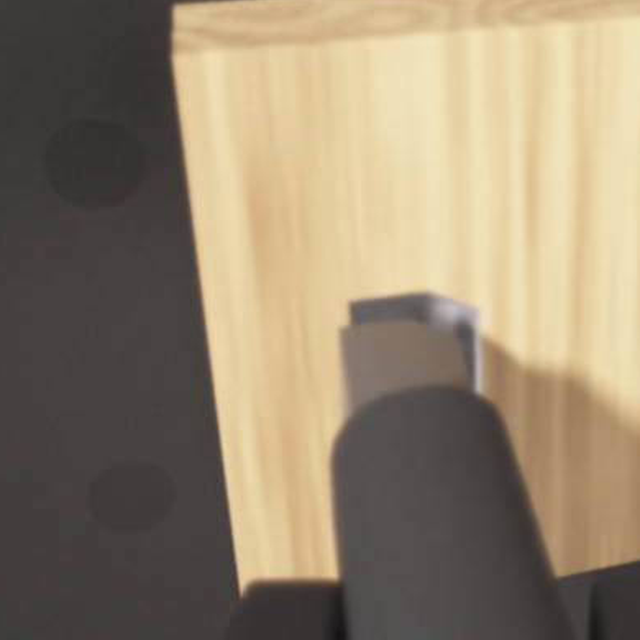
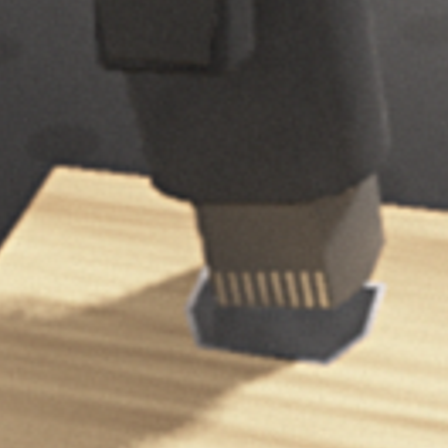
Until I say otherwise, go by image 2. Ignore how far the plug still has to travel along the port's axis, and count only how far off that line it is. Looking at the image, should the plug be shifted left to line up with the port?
Yes

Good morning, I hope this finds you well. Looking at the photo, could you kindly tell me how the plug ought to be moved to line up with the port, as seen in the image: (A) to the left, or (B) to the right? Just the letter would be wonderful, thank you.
A

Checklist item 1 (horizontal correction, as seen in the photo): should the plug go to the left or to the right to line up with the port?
Left

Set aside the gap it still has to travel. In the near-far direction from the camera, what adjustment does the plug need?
Move it nearer the camera.

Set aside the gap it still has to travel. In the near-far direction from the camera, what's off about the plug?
It's too far from the camera.

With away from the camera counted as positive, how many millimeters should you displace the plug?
-2.2 mm

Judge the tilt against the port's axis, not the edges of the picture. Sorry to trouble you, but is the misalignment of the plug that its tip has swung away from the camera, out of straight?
No

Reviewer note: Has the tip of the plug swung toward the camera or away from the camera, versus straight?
The tip has swung 5° toward the camera.

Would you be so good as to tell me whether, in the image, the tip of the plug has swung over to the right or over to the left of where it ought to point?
It has swung 8° over to the right.

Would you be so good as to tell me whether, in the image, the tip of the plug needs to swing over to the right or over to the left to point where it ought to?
It needs to swing 8° over to the left.

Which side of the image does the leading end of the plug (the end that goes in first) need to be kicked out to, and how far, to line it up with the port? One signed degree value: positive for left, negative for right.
8°
